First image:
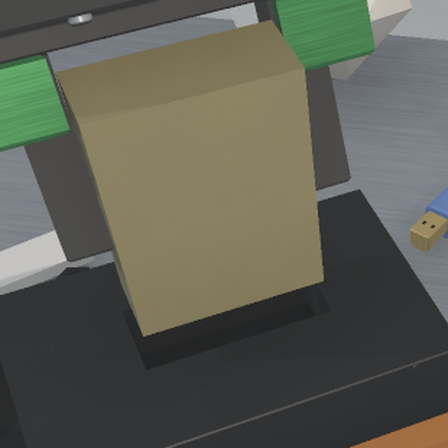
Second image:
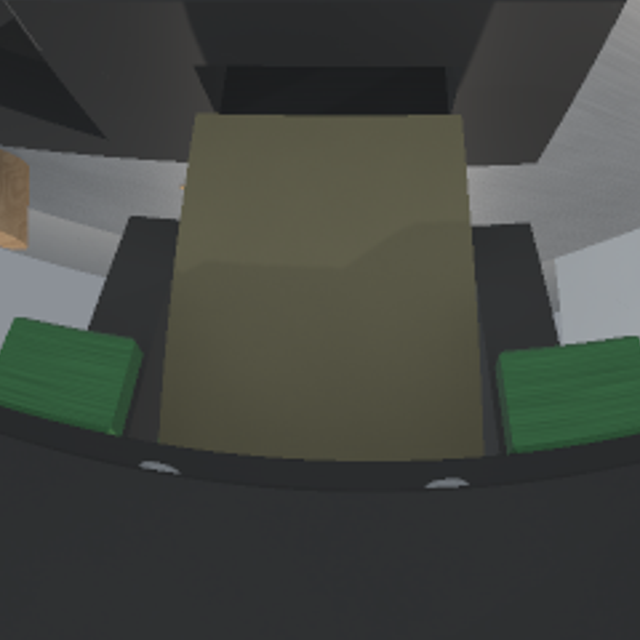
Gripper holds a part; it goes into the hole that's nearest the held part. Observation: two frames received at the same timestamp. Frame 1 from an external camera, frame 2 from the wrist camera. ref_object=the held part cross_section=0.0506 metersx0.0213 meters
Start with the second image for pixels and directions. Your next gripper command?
It's lined up and straight, so guide it straight in.
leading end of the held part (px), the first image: [222, 282]
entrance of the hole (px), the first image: [226, 310]
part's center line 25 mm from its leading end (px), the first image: [207, 207]
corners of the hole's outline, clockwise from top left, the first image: [121, 311], [300, 256], [331, 310], [146, 370]
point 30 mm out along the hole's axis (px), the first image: [208, 225]
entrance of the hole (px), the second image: [329, 97]
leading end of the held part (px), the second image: [330, 140]
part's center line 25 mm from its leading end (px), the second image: [326, 259]
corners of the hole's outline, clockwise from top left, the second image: [192, 64], [462, 66], [449, 122], [218, 120]
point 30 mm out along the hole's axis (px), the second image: [323, 234]
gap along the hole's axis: 10.1 mm
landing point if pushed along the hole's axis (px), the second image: [331, 96]
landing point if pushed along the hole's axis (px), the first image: [228, 309]
